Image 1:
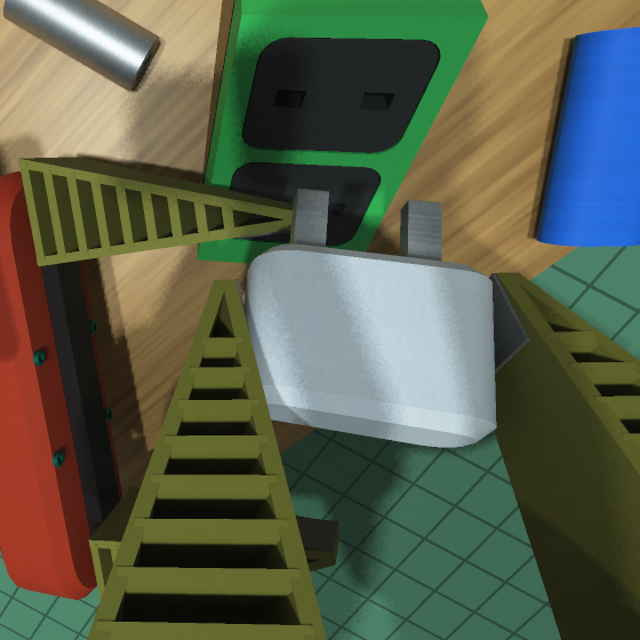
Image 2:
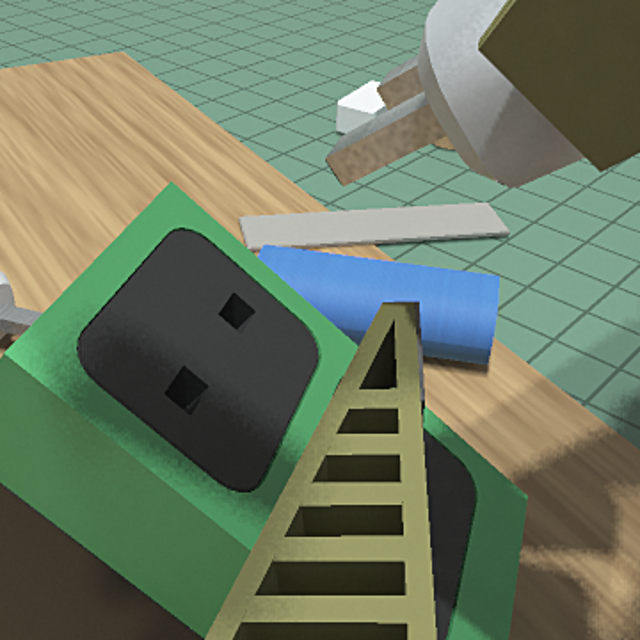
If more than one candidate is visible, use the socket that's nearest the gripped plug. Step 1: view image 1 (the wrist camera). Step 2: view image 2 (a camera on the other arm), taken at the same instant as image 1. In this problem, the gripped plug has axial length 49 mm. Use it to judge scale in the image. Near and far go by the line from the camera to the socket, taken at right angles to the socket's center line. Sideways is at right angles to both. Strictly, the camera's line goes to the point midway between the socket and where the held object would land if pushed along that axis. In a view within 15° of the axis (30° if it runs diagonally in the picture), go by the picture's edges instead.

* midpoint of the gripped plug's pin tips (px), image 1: [365, 198]
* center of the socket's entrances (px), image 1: [332, 100]
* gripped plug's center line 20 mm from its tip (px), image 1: [361, 283]
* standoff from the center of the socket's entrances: 44.9 mm
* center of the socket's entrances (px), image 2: [213, 349]
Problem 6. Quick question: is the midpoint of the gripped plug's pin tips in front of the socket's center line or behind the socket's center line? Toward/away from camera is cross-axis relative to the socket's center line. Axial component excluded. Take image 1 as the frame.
in front
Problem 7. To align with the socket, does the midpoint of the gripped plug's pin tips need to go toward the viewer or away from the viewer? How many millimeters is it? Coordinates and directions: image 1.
6.4 mm away
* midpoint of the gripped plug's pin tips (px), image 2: [365, 125]
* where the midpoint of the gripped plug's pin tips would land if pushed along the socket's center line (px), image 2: [179, 318]
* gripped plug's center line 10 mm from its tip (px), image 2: [431, 89]
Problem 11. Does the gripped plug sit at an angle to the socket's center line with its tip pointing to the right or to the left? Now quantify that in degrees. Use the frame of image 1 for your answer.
9.7 degrees right
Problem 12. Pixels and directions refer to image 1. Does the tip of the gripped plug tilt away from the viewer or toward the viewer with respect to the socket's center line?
toward
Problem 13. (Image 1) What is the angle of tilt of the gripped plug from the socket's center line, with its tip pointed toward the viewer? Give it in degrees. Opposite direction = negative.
13.2
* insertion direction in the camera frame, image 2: [-0.61, 0.52, 0.60]
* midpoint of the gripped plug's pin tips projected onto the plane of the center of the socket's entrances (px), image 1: [342, 75]
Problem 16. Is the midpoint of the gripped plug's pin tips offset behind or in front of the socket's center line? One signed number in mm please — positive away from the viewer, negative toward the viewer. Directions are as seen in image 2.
-0.5
